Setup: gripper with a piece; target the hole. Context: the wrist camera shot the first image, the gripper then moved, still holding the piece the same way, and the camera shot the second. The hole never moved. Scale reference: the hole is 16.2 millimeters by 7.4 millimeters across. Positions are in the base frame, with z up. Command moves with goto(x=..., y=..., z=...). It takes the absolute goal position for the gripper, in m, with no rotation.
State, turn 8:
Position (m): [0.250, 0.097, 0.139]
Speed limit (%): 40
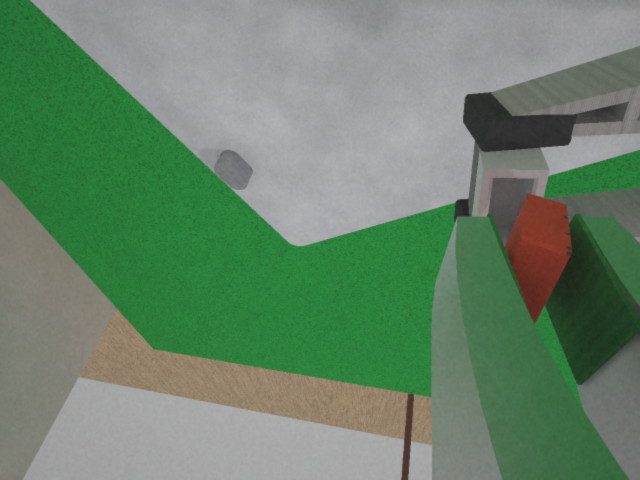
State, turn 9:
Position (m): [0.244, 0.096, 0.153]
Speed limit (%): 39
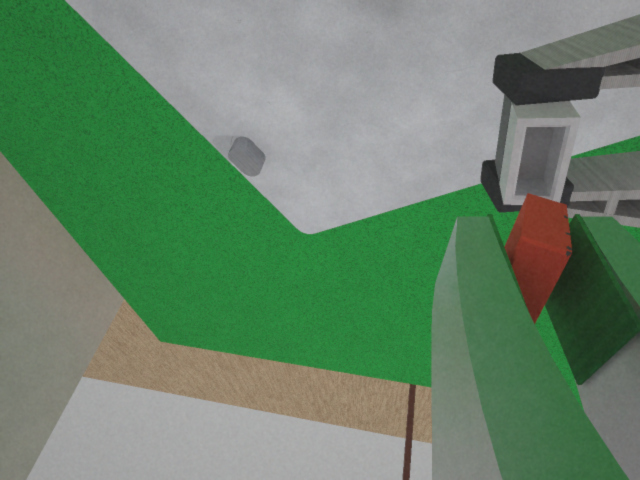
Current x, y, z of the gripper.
[0.244, 0.096, 0.153]

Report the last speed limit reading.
39%

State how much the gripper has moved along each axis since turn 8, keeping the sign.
[-0.006, -0.001, 0.014]

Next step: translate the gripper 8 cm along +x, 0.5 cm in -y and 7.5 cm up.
goto(x=0.324, y=0.091, z=0.228)
